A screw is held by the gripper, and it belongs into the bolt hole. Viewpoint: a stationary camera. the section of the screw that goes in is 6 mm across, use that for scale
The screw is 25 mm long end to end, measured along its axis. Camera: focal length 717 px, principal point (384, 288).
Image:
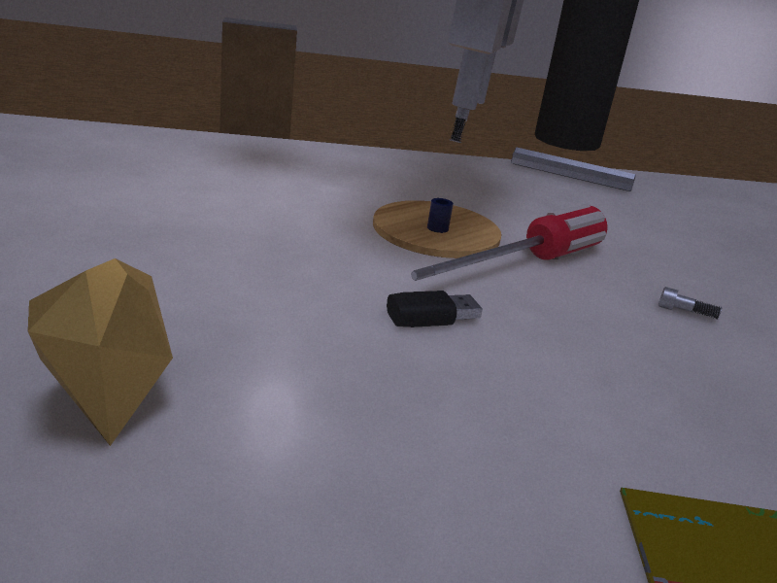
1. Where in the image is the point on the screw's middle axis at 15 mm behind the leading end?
(463, 109)
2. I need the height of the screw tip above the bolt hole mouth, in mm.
30.7 mm
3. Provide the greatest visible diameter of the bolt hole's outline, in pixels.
14 px
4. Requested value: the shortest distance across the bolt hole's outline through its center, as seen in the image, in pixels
5 px
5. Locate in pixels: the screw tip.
(455, 141)
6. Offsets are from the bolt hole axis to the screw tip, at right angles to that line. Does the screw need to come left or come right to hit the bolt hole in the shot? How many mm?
Left, 1.1 mm
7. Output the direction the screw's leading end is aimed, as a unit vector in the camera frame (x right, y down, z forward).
[-0.24, 0.95, 0.21]
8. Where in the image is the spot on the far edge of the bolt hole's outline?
(442, 199)
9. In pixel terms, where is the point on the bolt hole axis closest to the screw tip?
(452, 141)
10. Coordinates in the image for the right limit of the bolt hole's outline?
(449, 203)
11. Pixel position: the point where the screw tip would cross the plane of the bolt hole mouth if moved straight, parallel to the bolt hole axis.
(444, 202)
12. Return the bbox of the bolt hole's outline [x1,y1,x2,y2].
[435, 199, 449, 204]
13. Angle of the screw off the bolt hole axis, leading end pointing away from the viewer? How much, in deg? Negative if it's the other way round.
-15
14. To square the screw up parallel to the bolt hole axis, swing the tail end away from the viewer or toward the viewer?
Toward
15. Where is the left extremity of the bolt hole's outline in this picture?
(435, 200)
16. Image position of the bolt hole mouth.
(442, 201)
